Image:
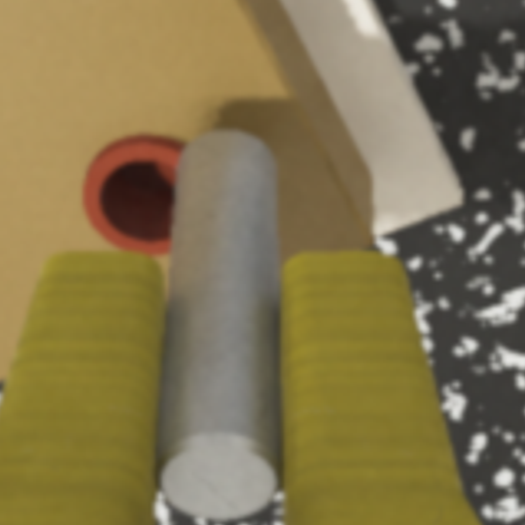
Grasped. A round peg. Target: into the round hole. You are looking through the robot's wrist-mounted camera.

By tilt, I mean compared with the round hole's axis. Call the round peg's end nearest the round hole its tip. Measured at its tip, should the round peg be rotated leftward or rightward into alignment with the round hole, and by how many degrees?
Rightward, 3°
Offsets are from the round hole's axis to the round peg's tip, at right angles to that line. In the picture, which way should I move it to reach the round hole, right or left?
left
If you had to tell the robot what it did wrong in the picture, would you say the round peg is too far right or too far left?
I'd say it's too far right.
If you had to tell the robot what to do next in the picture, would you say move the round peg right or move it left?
I'd say move it left.
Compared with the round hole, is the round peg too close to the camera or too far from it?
Too close
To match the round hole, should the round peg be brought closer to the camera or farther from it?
Farther
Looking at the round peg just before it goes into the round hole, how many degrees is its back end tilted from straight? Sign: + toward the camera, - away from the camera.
-3°
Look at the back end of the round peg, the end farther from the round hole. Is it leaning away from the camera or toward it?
Away
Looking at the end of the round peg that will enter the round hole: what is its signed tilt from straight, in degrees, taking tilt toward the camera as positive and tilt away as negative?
3°
